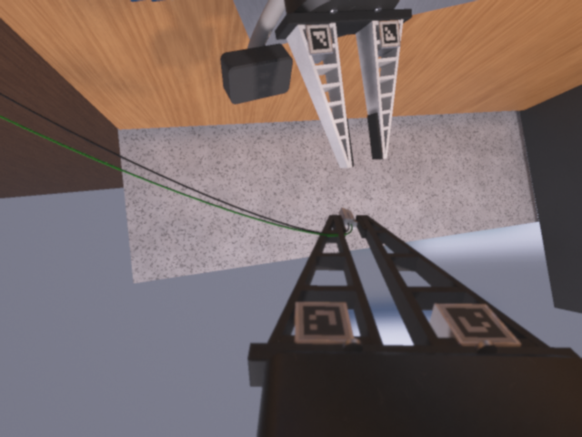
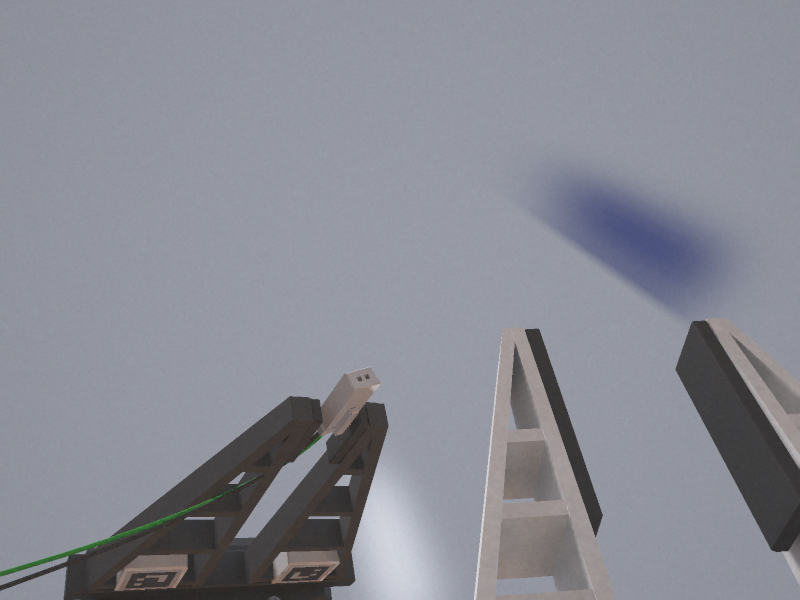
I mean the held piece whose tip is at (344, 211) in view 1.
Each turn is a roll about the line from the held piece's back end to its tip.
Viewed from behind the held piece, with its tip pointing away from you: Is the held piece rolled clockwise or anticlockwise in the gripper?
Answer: clockwise
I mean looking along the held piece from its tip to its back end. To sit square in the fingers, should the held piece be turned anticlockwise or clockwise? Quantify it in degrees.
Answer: clockwise, 22 degrees
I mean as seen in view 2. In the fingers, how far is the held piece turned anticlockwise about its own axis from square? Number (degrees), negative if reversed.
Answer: +22
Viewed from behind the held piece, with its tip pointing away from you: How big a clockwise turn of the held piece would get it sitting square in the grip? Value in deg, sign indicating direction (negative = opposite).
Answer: -22
